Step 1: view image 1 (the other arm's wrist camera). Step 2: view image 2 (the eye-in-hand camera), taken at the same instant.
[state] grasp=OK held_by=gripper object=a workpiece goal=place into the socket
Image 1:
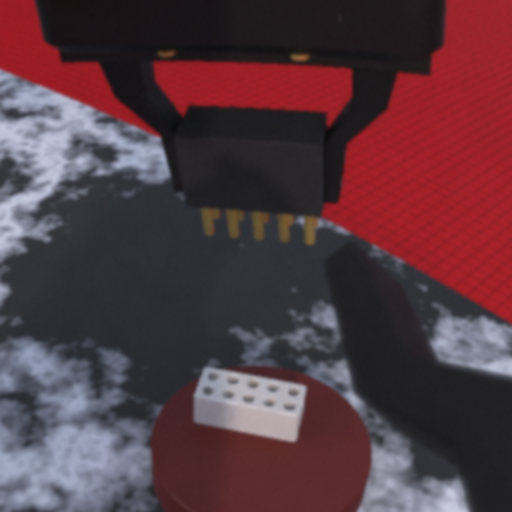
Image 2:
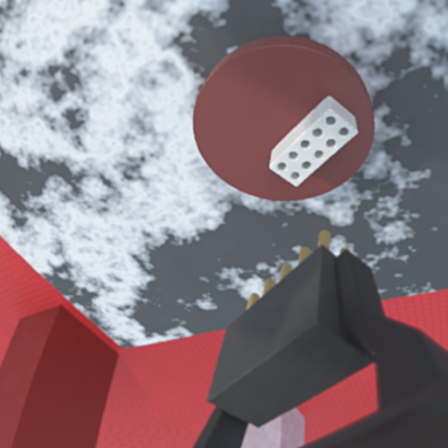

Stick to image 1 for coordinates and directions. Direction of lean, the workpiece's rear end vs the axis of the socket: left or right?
left
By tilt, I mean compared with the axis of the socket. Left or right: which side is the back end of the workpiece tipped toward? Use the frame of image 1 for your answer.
Left
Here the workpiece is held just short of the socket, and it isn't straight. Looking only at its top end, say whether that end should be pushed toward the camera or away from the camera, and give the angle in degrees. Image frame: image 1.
Away from the camera, 8°
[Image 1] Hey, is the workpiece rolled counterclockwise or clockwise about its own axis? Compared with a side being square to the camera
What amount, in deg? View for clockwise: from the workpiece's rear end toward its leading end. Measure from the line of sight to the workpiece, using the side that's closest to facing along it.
14 deg clockwise
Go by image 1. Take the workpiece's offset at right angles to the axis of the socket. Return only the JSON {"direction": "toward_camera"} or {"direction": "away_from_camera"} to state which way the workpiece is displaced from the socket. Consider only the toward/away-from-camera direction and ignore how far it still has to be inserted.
{"direction": "toward_camera"}
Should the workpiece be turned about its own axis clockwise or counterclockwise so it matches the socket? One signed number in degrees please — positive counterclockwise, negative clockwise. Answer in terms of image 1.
0
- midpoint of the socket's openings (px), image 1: x=250, y=390
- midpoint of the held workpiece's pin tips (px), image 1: x=261, y=228
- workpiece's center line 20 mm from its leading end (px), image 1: x=256, y=179
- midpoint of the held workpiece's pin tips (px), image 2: x=297, y=275
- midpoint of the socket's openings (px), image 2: x=312, y=149
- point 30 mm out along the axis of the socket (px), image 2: x=312, y=188
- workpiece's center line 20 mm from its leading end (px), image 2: x=291, y=321
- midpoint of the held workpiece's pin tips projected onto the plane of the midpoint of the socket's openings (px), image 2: x=302, y=144
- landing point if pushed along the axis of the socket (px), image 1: x=250, y=399
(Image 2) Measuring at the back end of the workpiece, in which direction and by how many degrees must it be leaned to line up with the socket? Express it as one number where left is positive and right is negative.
-3°
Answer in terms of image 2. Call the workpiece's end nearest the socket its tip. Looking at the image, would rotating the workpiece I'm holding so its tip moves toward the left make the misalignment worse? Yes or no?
No
